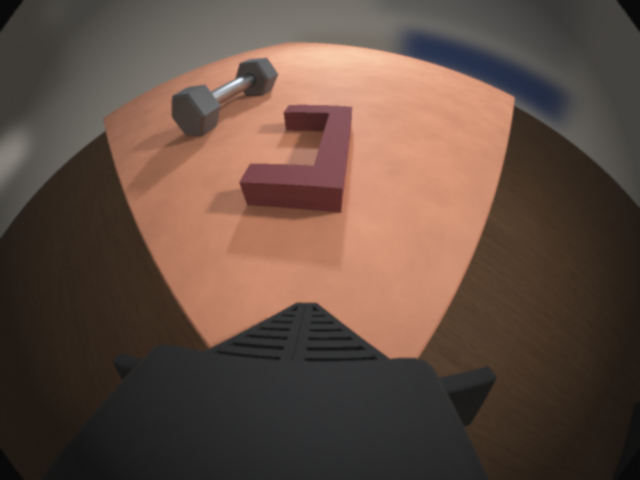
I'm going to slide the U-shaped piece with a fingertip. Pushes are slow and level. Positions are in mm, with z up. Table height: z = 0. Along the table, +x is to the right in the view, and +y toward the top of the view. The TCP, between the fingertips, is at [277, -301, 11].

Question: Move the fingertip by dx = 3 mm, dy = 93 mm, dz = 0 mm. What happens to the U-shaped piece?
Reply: It slides along with almost no turn.
